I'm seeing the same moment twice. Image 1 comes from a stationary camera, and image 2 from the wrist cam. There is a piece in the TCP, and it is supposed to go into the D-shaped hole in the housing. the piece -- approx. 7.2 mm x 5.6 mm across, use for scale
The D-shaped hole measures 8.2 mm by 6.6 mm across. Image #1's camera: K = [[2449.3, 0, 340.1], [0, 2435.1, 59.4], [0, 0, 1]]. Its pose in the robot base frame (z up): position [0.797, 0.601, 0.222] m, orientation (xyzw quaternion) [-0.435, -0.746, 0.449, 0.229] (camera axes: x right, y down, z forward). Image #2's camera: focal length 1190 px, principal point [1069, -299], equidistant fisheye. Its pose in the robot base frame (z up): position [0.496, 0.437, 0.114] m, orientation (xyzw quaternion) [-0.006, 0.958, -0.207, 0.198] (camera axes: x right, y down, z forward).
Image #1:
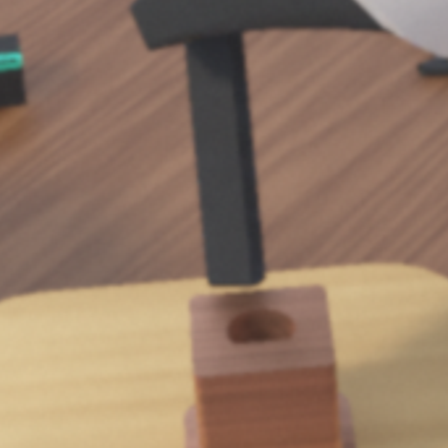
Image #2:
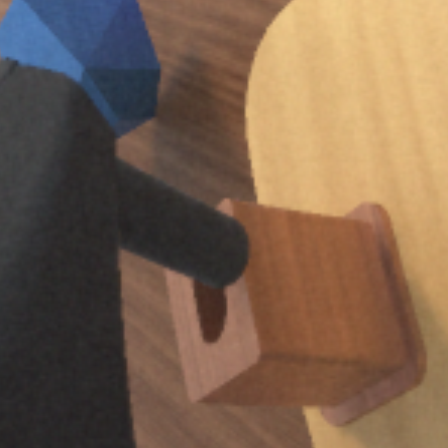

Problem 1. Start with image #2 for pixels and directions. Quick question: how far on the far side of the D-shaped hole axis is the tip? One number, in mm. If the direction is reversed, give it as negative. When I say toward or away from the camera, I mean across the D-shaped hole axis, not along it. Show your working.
Image #2: tip at [223, 252], D-shaped hole at [207, 302]
Image #1: tip at [237, 284], D-shaped hole at [260, 329]
Let g be the gap along the axis, d the offset away from image #2's camera, and s the offset downward in image #2
s ≈ -5.1 mm
In image #2 it looks -1.6 mm out along the axis: 0.88 g + 0.47 d + 0.01 s = -1.6
In image #1 it looks 5.5 mm out along the axis: 0.81 g - 0.54 d - 0.22 s = 5.5
Solving: g = 1.4 mm, d = -6.0 mm
Answer: -6.0

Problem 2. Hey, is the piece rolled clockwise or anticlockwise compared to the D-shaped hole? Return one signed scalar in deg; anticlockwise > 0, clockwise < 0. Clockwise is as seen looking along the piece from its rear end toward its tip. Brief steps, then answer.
Across its tip, its midline runs from [217, 283] to [230, 221]
Matched to the D-shaped hole, that would run from [229, 283] to [218, 222]
So it's rolled about 27° clockwise
Answer: -27

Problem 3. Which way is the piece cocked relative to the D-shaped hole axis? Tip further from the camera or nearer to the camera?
Further

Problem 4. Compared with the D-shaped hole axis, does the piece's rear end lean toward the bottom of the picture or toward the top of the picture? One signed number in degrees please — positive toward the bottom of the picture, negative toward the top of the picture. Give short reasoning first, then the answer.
Tip at [223, 252]
10 mm back along its center line: [157, 221]
If it were straight, that would be at [131, 237]
The difference has a component of 19.1 px toward the top of the picture
At about 11.23 px/mm, that's 19.1 / 11.23 = 1.7 mm
Its rear end leans asin(1.7 / 10) = 10° that way, so its tip points toward the bottom of the picture
Answer: -10
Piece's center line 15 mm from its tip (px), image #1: [225, 161]
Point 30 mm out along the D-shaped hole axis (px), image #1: [243, 109]
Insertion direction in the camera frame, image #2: [0.38, 0.40, 0.84]
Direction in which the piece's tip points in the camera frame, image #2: [0.02, 0.61, 0.79]
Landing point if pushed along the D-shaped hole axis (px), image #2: [236, 254]
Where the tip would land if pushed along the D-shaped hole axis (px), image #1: [238, 294]
